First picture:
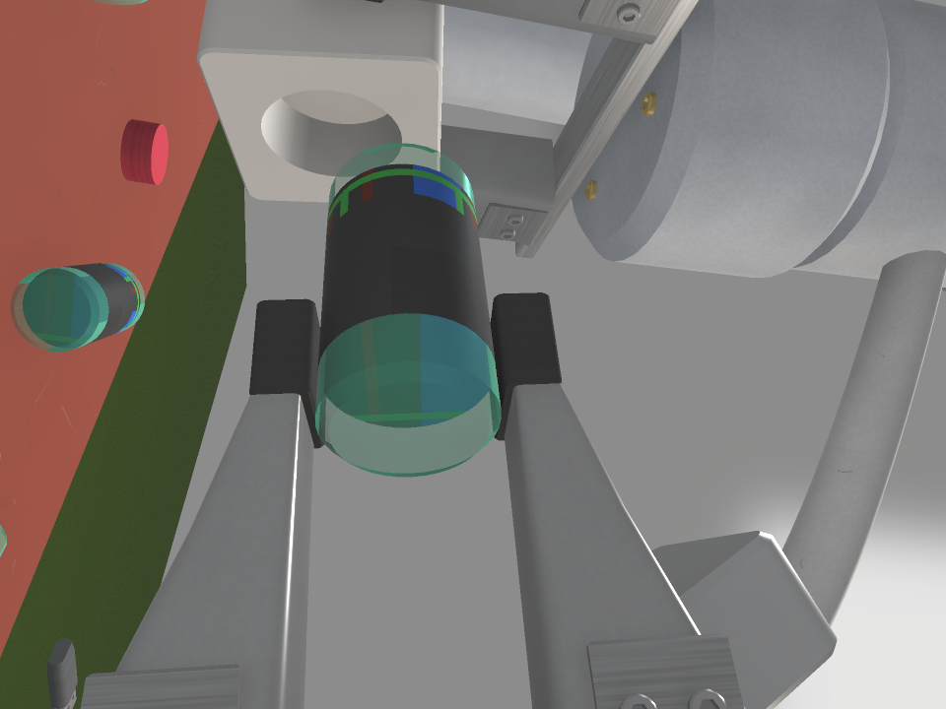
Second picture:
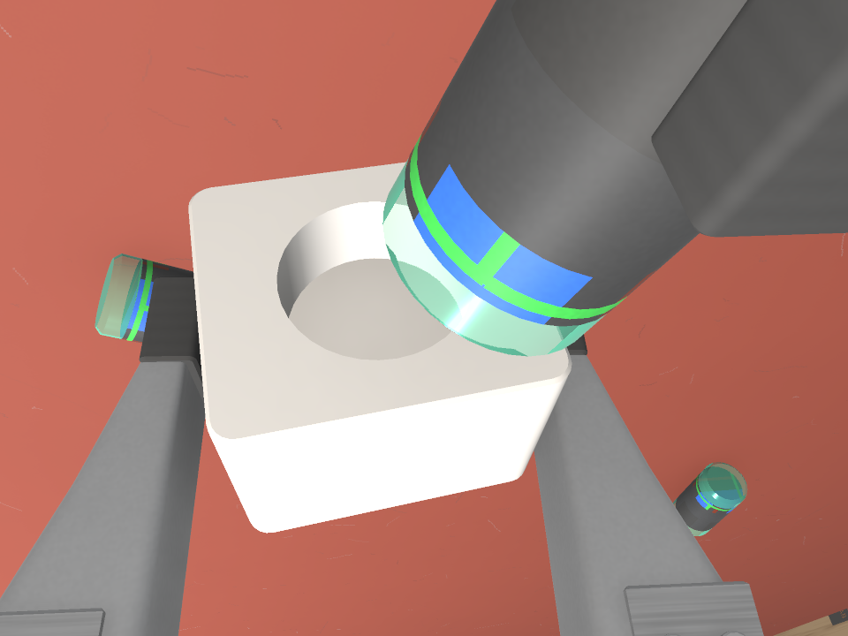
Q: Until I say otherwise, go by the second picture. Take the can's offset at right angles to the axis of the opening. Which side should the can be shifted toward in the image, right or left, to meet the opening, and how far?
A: Left, 14.2 mm

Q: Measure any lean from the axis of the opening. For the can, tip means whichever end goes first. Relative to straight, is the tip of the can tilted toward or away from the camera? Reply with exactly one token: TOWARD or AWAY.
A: TOWARD

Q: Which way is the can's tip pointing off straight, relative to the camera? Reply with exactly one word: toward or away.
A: toward

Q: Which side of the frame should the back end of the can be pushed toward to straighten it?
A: Left

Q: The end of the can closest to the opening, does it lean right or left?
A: It leans left.

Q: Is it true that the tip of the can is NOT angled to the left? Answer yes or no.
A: no

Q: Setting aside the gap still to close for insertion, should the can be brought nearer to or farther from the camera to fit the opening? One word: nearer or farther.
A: farther

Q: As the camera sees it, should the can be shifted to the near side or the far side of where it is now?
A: the far side

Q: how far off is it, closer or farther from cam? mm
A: closer, 12.0 mm
